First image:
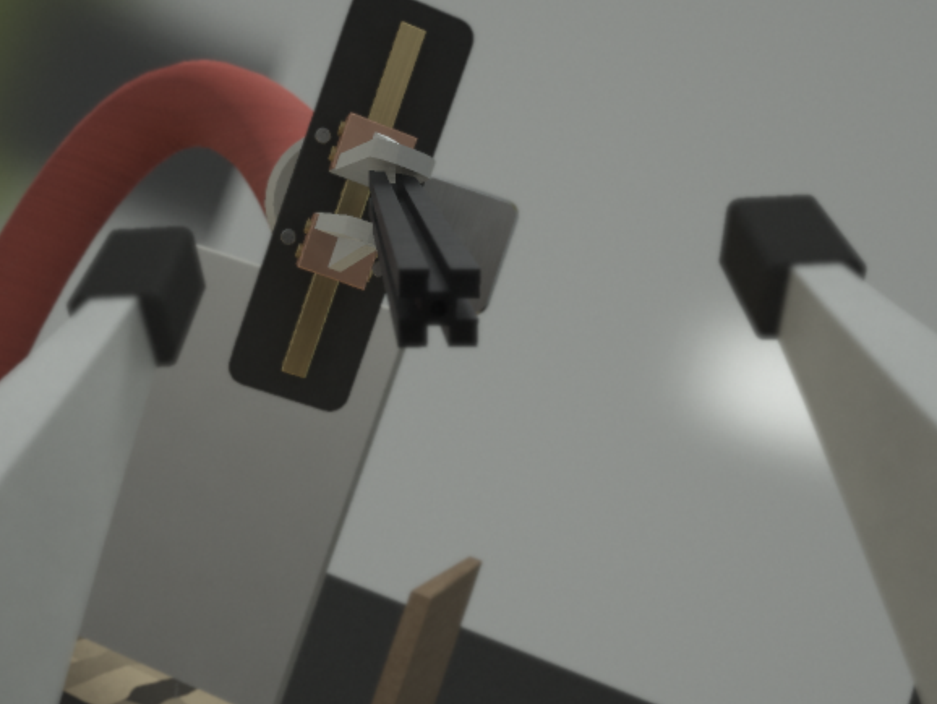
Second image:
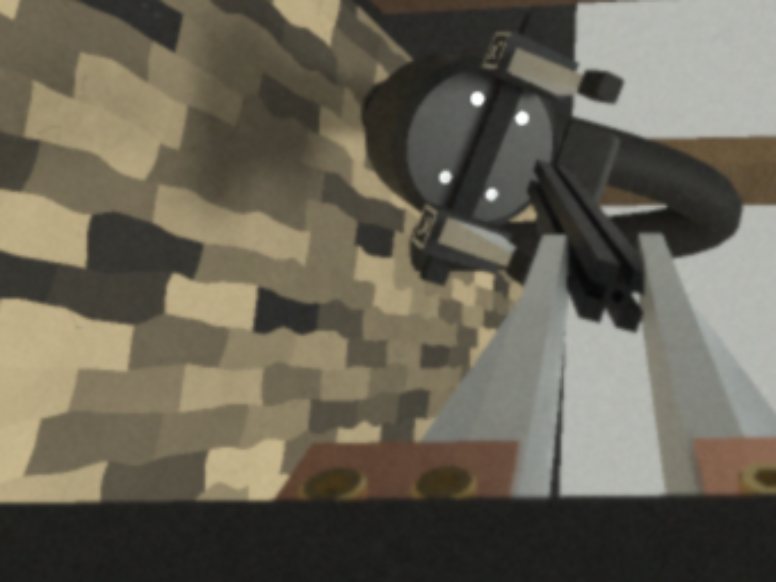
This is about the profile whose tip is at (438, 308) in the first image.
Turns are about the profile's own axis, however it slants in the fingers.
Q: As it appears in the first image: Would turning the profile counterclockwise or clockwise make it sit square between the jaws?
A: Clockwise
